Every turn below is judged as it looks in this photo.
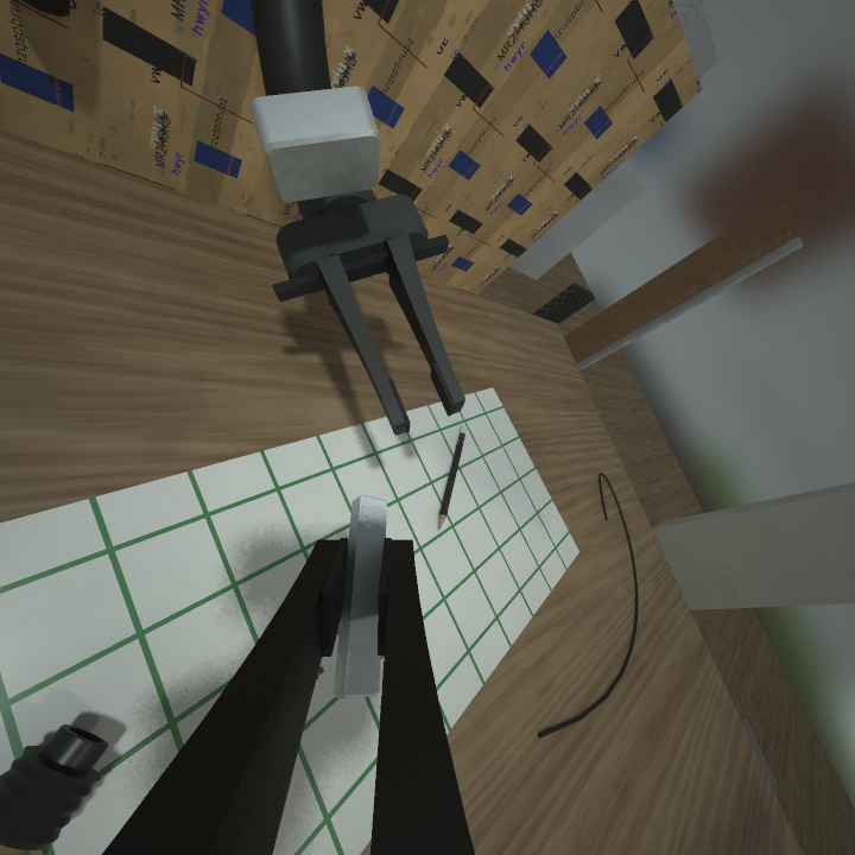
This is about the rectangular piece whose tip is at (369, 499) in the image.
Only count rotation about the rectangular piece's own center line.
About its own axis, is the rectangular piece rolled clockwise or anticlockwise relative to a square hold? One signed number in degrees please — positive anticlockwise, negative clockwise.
-31
